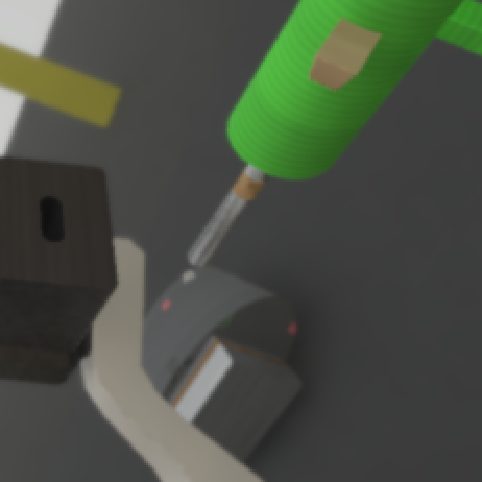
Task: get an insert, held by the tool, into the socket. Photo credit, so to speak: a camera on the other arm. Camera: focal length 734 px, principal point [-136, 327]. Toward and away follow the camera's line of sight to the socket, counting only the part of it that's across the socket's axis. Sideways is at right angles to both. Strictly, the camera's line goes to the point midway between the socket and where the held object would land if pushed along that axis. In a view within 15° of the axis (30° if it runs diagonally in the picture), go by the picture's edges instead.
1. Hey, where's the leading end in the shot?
[205, 247]
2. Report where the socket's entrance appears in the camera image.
[52, 218]
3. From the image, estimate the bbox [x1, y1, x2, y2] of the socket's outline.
[39, 196, 64, 242]
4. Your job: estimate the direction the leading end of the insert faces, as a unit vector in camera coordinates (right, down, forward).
[-0.08, 0.57, 0.81]
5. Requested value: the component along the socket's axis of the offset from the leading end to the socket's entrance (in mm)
12.0 mm
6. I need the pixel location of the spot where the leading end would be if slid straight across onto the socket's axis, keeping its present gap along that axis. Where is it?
[84, 149]
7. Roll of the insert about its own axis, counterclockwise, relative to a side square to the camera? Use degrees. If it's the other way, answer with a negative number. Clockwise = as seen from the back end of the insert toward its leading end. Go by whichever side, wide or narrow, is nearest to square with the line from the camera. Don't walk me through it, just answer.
+1
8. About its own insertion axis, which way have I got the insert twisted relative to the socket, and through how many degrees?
Clockwise, through 33 degrees.
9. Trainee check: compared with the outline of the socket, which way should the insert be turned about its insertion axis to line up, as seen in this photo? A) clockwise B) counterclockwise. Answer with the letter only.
B
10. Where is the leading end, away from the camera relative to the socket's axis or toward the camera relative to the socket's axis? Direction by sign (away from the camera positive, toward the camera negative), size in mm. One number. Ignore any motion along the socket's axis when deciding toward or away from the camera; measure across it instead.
-4.8
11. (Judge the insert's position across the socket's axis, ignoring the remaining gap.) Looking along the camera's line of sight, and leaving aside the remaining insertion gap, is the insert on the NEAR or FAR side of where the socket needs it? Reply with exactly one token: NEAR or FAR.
NEAR
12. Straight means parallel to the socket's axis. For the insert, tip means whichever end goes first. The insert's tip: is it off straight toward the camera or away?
Toward, by 4°.
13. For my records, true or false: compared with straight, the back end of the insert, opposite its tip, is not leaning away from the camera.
False
